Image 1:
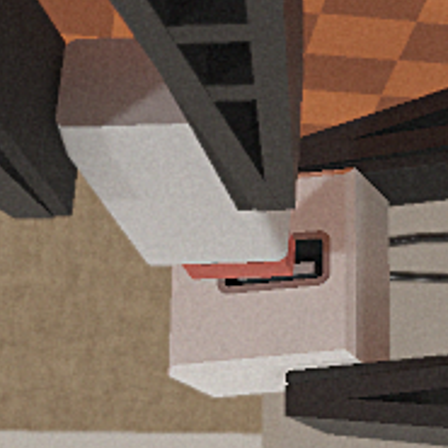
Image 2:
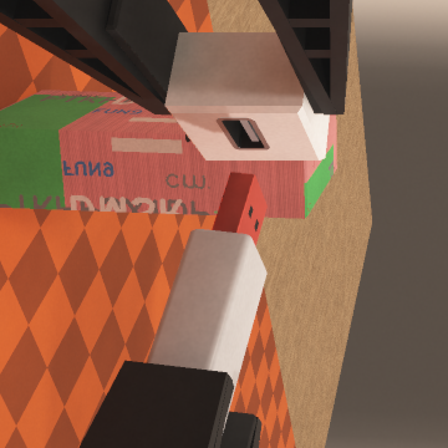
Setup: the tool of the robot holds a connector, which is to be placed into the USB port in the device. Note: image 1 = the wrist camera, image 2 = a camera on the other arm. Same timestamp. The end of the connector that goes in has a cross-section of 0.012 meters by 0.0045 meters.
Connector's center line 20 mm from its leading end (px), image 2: (217, 294)
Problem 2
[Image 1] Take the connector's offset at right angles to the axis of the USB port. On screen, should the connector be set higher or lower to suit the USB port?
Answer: higher
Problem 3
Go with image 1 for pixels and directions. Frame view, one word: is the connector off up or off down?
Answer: down
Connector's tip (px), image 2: (249, 188)
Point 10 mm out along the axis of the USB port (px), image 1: (244, 241)
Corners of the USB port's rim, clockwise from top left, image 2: (220, 120), (249, 120), (265, 148), (238, 148)
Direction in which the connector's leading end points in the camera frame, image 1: [0.02, 0.45, 0.89]
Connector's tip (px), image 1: (243, 260)
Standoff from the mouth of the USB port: 10.8 mm
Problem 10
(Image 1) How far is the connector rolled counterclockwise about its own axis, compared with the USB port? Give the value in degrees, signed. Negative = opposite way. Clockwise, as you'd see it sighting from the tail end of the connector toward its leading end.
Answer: -1.2
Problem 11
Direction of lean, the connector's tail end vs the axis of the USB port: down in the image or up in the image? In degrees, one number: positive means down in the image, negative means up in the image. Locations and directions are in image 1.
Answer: -6.5
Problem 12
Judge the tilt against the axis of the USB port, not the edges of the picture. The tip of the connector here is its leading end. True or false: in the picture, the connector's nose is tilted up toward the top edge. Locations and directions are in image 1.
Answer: False
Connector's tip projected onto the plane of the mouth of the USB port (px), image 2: (257, 134)
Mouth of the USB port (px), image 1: (273, 262)
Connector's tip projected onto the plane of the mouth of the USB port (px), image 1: (274, 282)
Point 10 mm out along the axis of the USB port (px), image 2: (236, 185)
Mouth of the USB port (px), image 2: (243, 134)
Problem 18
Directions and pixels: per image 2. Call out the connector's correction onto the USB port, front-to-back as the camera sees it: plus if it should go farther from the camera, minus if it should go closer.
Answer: +0.9 mm
